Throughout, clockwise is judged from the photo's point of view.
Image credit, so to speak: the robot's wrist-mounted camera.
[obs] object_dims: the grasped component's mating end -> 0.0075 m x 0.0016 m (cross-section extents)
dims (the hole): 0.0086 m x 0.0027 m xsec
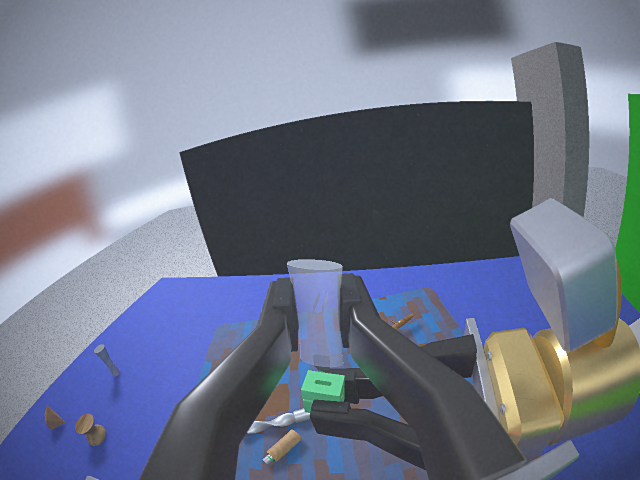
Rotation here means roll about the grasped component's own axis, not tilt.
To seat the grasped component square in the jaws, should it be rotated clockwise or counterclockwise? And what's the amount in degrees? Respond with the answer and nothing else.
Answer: counterclockwise, 17°
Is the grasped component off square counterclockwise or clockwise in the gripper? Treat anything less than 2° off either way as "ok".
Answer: clockwise
